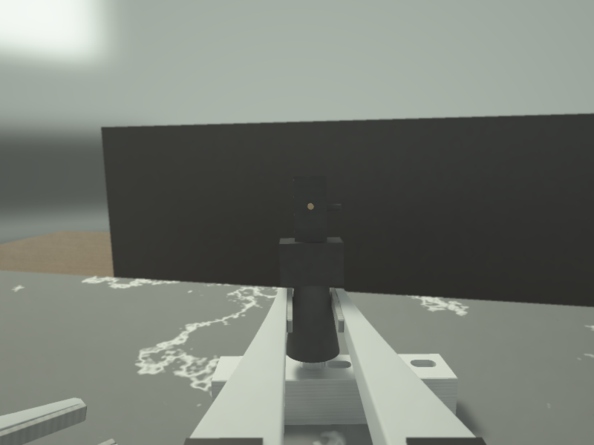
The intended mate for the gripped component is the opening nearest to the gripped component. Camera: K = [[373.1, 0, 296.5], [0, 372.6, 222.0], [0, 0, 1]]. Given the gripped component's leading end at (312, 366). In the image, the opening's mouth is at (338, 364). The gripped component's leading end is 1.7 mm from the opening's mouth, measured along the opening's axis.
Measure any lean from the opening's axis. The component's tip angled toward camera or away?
toward
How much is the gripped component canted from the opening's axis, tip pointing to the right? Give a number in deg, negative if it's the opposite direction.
1
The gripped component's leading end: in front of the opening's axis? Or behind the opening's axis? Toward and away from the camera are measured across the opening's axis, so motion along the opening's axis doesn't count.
in front
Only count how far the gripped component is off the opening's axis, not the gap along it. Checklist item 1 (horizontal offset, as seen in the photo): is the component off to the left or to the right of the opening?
Left
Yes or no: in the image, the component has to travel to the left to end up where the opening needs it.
No
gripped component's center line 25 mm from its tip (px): (311, 317)
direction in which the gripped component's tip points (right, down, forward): [0.02, 0.99, 0.12]
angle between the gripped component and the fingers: 95 degrees
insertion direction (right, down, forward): [0.01, 0.99, 0.16]
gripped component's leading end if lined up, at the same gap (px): (338, 361)
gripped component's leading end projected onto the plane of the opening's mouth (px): (312, 369)
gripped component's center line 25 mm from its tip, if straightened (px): (312, 317)
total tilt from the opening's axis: 2 degrees
